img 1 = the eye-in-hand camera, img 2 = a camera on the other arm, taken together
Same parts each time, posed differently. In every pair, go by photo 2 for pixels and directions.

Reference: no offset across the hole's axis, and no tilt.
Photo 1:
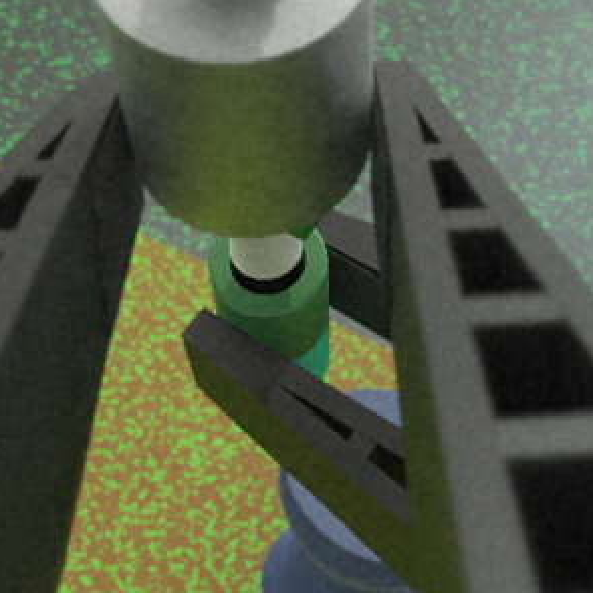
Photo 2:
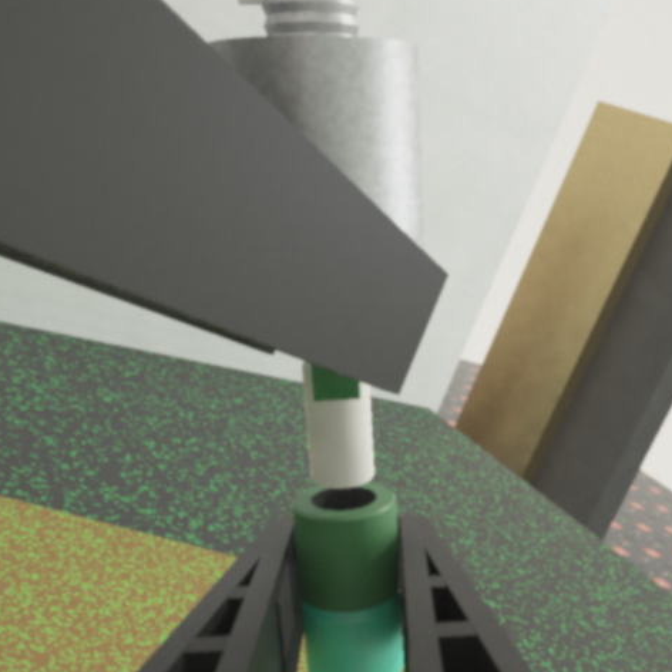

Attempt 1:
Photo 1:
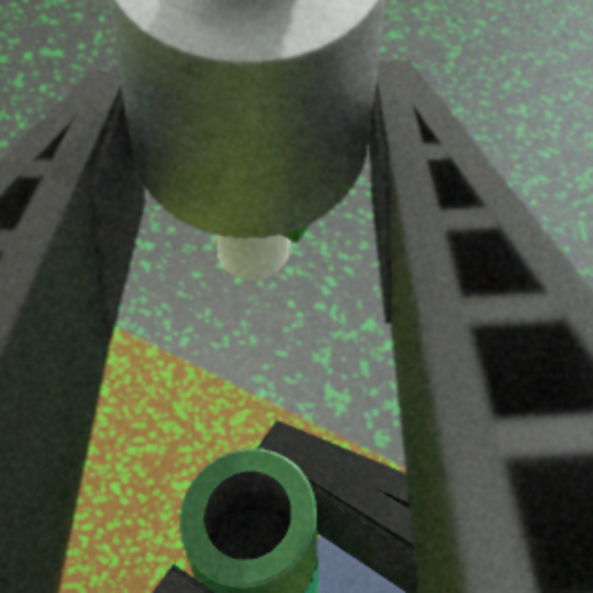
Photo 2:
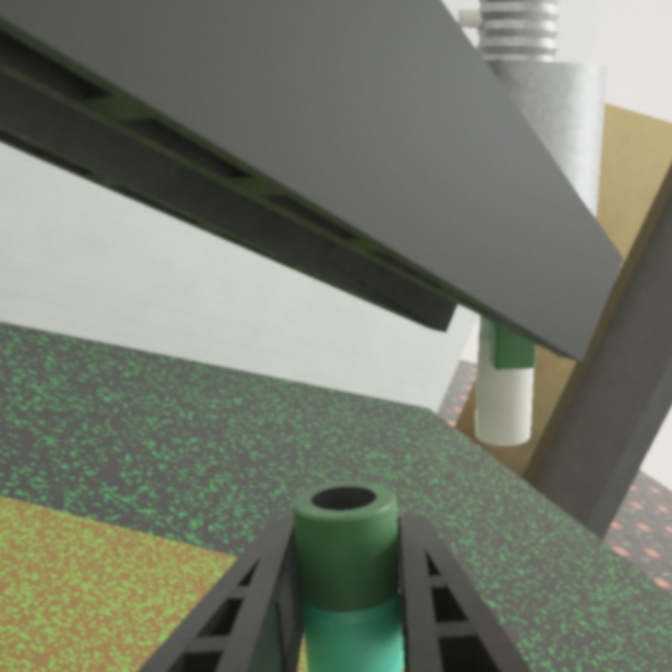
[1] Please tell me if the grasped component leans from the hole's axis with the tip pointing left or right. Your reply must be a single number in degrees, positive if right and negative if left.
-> -1.6
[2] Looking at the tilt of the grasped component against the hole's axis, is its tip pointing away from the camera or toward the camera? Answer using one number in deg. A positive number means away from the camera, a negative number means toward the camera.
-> 1.9

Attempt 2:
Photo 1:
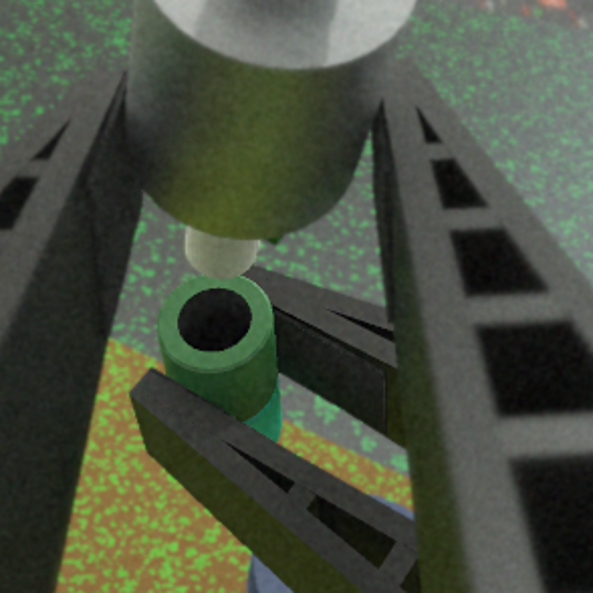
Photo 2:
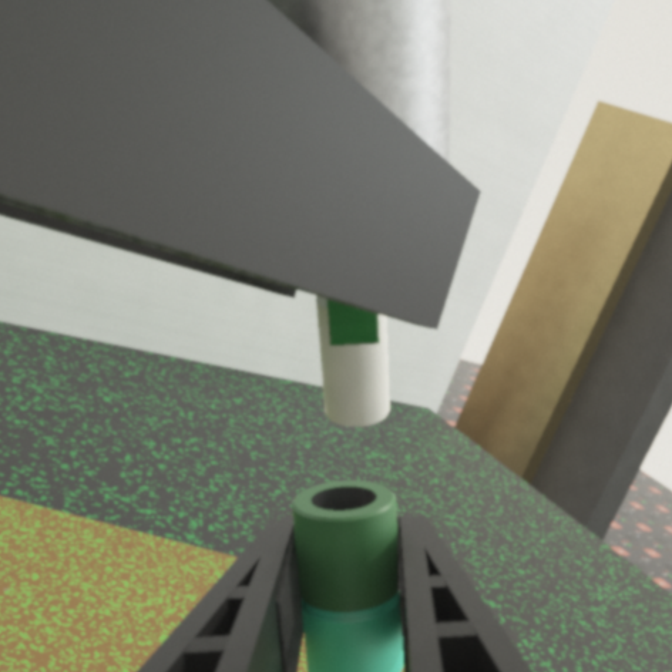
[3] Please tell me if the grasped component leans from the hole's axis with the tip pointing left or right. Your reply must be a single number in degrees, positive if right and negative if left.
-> 0.0
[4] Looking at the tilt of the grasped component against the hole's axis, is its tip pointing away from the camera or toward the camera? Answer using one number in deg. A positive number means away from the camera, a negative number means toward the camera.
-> 12.3

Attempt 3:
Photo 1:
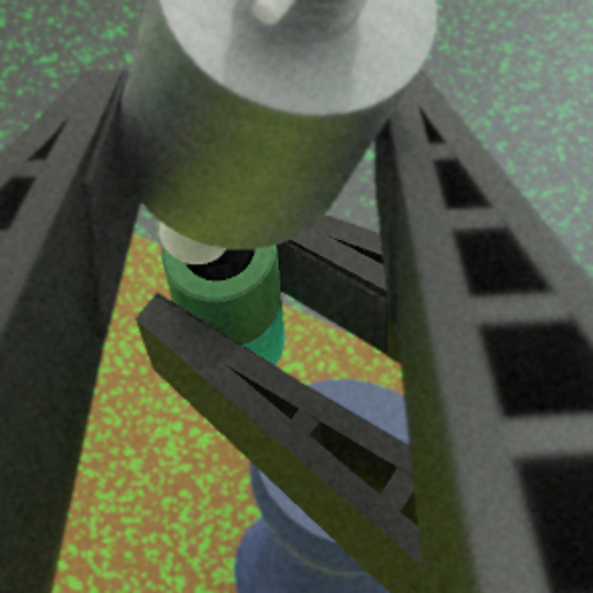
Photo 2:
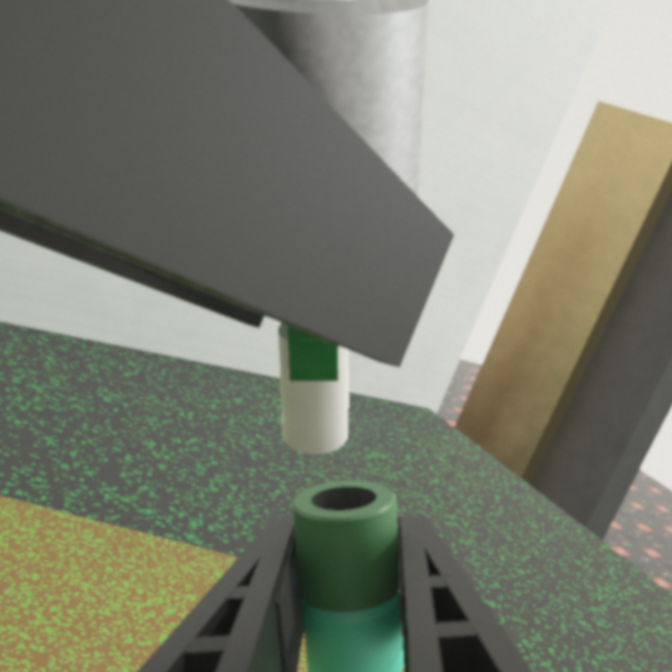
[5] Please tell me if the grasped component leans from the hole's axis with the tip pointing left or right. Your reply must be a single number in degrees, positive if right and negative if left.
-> -2.9
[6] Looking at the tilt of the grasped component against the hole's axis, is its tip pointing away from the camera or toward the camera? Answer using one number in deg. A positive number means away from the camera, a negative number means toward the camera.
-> 16.3
